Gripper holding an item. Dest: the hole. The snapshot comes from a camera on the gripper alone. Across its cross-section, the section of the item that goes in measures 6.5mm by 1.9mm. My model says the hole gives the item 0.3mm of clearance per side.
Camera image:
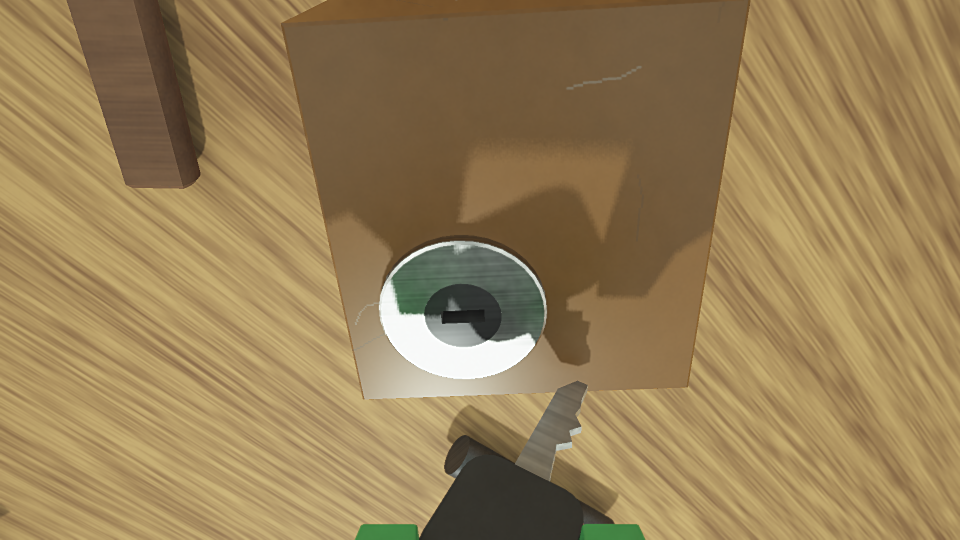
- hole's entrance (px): [462, 316]
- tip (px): [582, 386]
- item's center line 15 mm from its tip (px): [543, 457]
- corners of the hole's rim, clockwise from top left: [440, 311], [484, 309], [485, 321], [441, 323]
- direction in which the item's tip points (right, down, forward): [0.50, -0.63, 0.59]
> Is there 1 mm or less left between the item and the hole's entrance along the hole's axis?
yes
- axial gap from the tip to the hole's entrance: 1 mm
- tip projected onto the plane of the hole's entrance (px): [581, 382]
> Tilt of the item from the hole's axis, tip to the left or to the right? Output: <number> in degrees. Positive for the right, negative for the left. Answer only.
31
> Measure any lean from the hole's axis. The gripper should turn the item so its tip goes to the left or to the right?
So the tip goes to the left.
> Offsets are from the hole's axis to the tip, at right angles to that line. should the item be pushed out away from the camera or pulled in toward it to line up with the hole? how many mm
pulled in toward the camera, 16 mm
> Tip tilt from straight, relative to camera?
13° toward the camera.
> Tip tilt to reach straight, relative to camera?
13° away from the camera.
